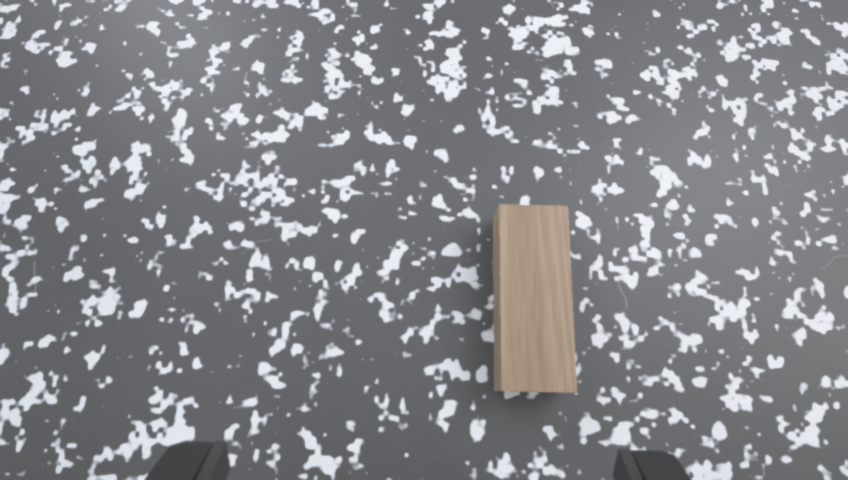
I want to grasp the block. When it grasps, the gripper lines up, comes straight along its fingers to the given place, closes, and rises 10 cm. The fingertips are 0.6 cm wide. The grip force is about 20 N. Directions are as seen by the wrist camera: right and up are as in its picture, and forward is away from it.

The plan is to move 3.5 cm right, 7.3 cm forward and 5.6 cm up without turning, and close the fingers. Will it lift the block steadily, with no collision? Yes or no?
No
